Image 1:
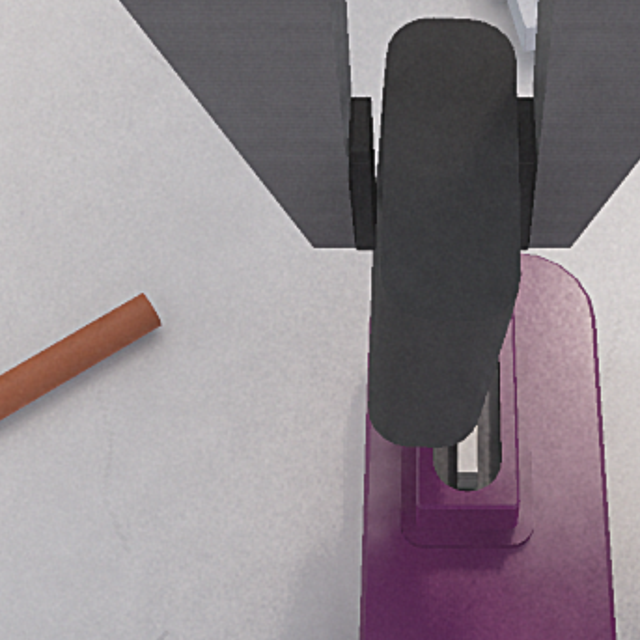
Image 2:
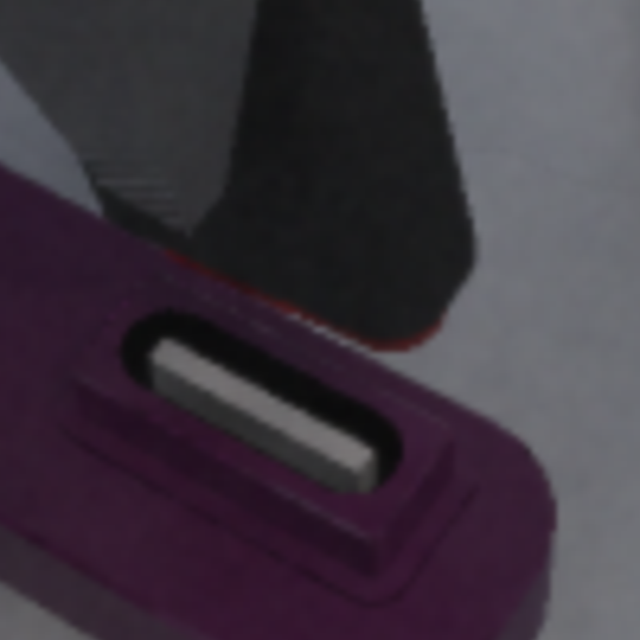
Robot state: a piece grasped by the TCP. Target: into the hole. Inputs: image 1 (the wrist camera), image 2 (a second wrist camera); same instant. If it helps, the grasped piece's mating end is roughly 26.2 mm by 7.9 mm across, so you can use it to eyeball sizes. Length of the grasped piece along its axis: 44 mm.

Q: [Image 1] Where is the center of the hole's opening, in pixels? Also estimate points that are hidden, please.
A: (466, 391)

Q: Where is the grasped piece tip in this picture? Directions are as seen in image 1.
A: (421, 334)

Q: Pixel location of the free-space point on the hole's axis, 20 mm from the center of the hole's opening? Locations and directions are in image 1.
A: (469, 315)

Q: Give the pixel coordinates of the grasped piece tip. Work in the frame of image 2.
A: (299, 269)

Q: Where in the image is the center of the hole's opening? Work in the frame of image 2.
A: (258, 398)

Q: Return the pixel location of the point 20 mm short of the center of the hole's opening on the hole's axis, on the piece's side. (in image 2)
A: (239, 260)

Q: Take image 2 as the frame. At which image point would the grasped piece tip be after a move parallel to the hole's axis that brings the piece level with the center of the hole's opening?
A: (308, 357)

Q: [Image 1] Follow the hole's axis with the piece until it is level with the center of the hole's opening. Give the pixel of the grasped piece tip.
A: (422, 382)

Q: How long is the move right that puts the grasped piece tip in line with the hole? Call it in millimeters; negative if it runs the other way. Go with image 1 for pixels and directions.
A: 5.6

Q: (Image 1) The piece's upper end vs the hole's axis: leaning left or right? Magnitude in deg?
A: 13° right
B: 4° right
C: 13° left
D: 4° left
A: B

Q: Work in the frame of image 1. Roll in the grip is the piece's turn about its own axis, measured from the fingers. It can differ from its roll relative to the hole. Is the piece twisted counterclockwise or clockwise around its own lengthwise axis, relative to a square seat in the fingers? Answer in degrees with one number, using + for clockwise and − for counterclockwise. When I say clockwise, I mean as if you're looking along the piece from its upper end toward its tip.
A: 0

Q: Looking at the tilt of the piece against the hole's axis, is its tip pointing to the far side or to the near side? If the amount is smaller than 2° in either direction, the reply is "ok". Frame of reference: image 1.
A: far side

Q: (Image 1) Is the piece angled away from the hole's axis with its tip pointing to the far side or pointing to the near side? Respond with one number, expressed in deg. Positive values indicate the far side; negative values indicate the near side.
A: 7

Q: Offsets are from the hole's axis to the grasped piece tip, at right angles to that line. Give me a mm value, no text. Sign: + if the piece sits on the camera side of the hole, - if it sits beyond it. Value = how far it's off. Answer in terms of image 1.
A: -1.2

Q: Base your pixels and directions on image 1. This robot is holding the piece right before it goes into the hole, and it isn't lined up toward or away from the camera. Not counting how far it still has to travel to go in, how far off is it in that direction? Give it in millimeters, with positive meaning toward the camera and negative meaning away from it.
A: -1.2 mm
